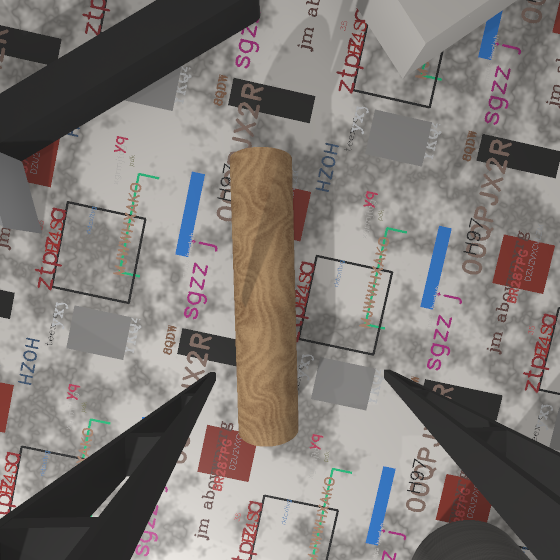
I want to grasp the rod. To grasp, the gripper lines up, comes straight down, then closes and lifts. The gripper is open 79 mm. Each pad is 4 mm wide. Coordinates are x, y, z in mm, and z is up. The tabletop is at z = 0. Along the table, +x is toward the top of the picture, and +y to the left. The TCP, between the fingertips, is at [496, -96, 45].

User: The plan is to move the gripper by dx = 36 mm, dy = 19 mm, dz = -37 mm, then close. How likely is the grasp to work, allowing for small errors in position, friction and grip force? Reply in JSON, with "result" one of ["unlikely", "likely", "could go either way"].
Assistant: {"result": "likely"}

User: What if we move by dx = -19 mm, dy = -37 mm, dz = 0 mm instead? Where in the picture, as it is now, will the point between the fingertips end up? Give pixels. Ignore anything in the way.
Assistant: [378, 414]

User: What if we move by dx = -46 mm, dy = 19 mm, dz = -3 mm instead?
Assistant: [261, 467]
